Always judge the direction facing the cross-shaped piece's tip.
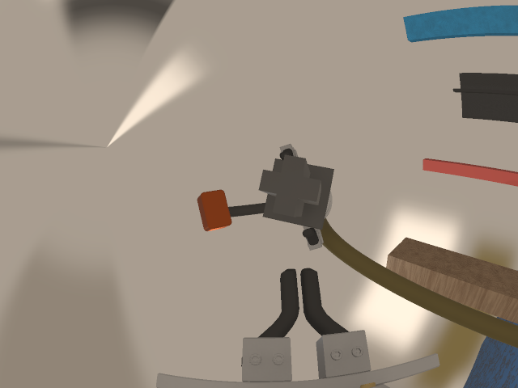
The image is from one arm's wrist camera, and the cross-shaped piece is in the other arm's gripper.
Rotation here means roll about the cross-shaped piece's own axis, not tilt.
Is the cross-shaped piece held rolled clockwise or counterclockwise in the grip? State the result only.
Clockwise
